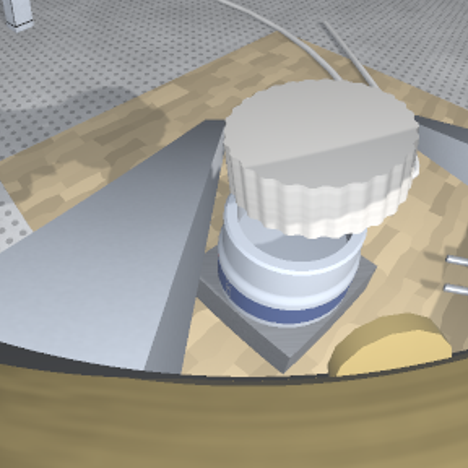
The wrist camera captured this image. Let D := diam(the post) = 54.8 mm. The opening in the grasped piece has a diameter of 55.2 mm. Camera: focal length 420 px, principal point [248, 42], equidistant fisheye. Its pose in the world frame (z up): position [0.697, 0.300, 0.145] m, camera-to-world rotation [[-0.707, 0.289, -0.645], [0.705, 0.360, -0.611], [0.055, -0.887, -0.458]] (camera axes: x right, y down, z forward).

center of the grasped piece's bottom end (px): [320, 171]
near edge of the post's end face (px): [282, 269]
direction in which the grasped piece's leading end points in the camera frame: [0.08, 0.93, 0.36]
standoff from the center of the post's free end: 26.4 mm
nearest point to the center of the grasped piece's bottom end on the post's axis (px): [307, 162]
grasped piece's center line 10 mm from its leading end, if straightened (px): [325, 148]
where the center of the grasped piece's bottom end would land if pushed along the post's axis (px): [308, 220]

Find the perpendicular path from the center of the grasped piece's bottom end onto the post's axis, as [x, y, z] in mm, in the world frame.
[0.0, -5.6, 0.0]

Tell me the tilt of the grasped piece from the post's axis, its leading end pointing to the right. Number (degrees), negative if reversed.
9

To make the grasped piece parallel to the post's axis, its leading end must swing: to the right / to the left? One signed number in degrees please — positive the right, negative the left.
-9

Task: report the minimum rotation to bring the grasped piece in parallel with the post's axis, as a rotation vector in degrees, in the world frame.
[-10, -1, 0]

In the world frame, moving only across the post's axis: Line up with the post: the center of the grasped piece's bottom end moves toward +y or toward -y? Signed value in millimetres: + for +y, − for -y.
-5.6

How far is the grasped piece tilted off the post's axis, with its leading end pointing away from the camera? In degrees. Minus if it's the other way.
-4

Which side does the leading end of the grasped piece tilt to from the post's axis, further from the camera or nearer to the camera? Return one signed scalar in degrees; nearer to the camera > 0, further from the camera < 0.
4

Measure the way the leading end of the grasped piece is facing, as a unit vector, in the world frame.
[-0.02, 0.17, -0.99]

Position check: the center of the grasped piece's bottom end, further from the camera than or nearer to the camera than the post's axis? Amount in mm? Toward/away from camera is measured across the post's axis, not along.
2.8 mm nearer

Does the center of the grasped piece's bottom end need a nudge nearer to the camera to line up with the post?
no
